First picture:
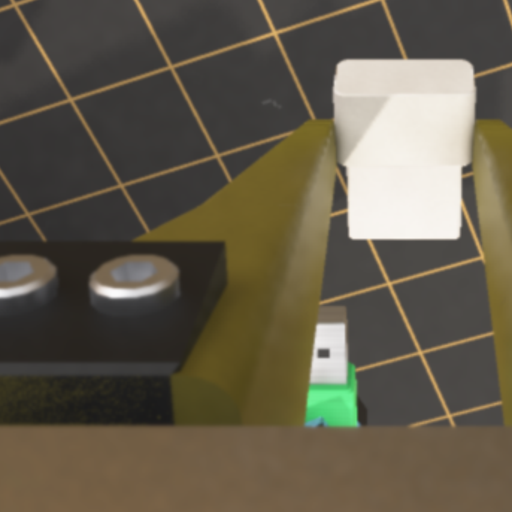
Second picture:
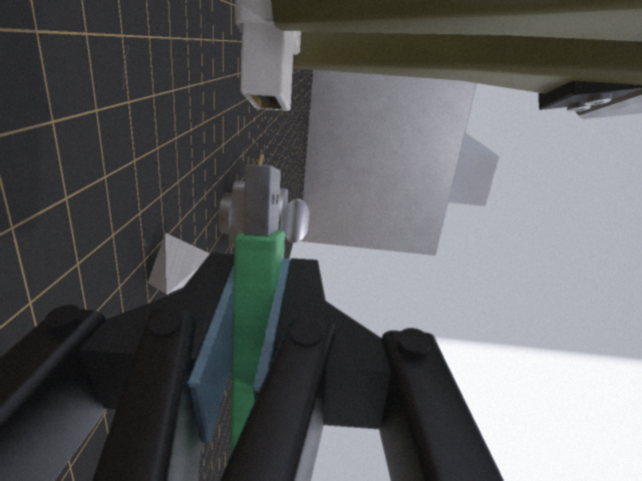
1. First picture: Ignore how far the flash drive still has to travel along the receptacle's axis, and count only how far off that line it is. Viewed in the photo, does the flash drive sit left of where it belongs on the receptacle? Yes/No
Yes
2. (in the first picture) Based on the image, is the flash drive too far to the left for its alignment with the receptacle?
Yes
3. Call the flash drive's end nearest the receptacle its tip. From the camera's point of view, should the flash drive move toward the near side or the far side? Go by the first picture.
Toward the far side.
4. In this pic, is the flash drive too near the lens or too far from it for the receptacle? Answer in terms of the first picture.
Too near
